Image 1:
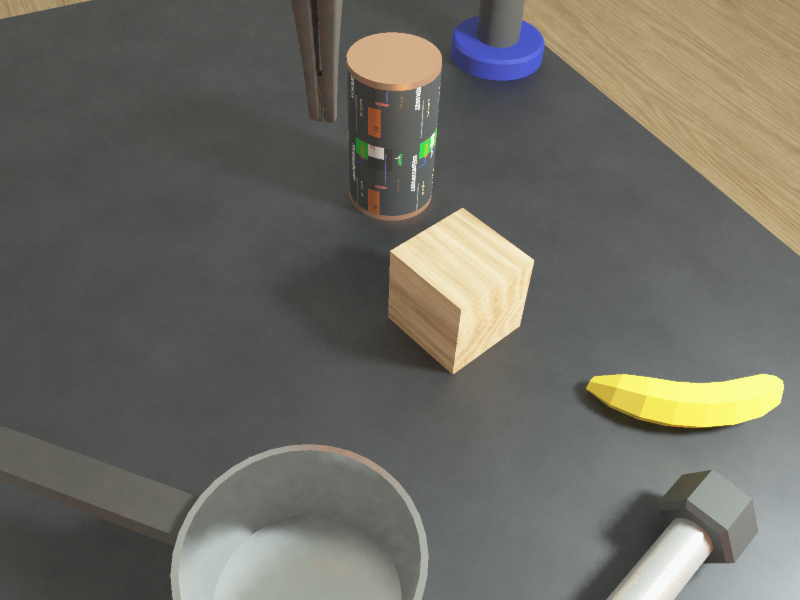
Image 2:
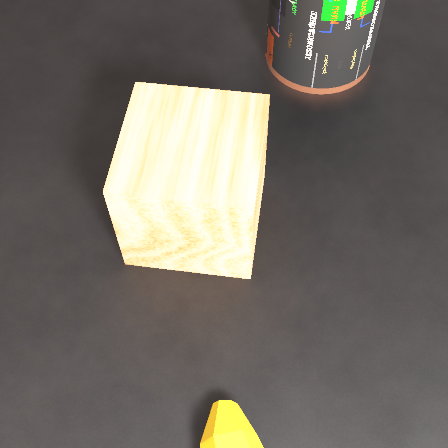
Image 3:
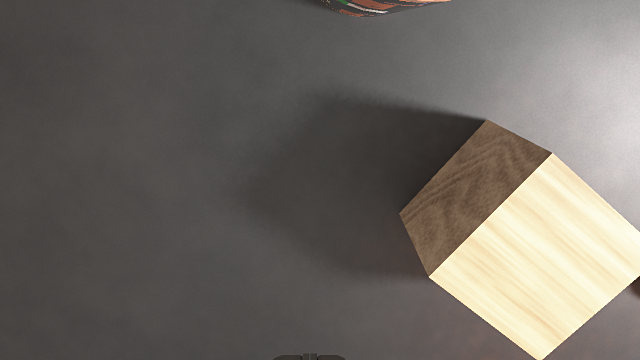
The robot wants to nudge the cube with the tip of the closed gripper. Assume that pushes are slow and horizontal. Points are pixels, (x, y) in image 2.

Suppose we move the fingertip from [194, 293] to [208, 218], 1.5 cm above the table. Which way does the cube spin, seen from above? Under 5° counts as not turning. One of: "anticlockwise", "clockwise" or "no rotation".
anticlockwise
